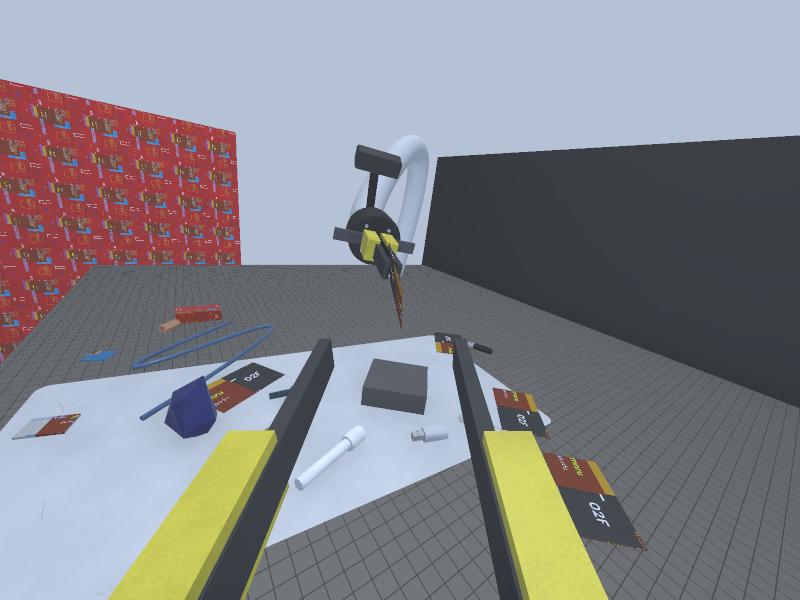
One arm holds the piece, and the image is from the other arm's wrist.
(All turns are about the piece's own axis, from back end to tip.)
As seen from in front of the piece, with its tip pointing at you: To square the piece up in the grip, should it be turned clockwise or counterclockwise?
clockwise

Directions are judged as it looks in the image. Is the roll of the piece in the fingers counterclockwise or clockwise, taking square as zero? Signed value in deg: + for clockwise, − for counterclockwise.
-17.5
